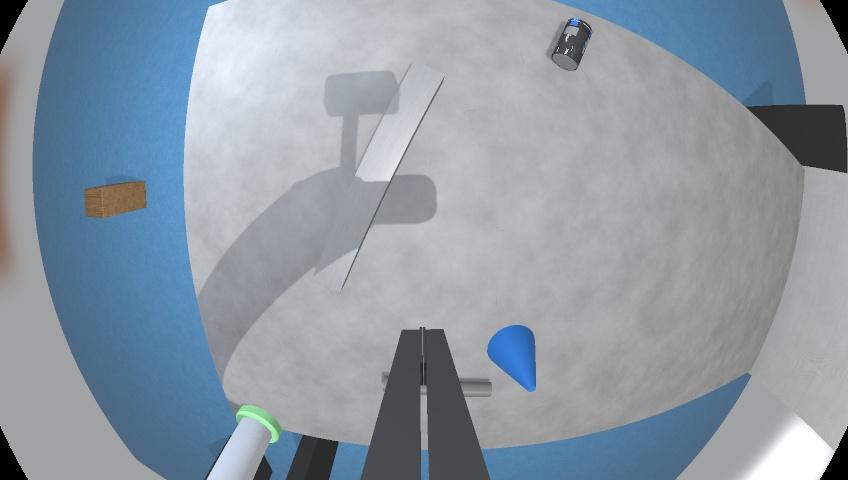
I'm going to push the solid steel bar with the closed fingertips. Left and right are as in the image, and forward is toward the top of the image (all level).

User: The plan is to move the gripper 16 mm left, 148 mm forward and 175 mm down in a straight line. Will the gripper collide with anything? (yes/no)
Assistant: no
